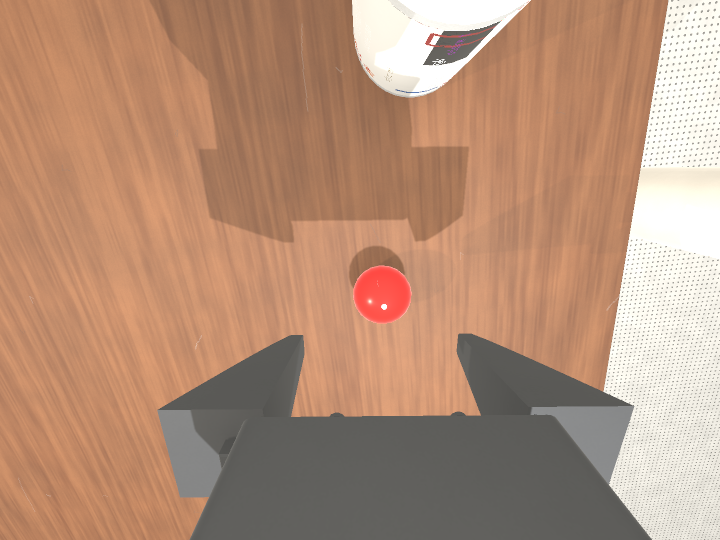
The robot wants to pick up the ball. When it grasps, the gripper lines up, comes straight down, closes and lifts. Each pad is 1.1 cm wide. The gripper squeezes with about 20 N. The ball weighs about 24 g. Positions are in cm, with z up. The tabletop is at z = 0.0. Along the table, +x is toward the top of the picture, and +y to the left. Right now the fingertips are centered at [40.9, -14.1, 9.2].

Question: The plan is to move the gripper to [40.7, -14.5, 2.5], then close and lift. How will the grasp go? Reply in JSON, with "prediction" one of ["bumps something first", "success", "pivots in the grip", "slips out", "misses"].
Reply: {"prediction": "success"}

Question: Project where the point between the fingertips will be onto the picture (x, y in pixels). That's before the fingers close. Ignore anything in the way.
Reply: [380, 295]
